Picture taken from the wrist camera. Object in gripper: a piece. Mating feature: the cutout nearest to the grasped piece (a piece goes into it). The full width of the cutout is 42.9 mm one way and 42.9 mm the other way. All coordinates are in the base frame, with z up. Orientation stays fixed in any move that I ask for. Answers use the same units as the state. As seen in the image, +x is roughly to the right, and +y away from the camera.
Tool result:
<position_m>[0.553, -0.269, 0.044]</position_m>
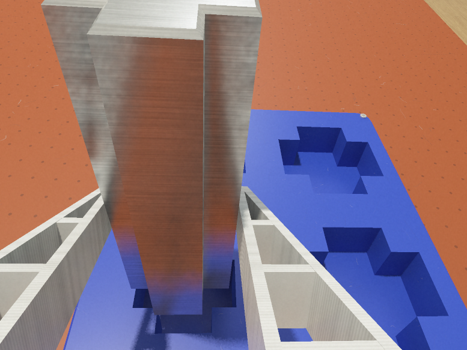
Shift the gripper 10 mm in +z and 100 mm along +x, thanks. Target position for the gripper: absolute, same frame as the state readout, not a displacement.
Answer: [0.653, -0.269, 0.054]
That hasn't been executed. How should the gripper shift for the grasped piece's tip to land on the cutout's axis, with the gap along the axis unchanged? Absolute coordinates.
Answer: [0.555, -0.269, 0.044]
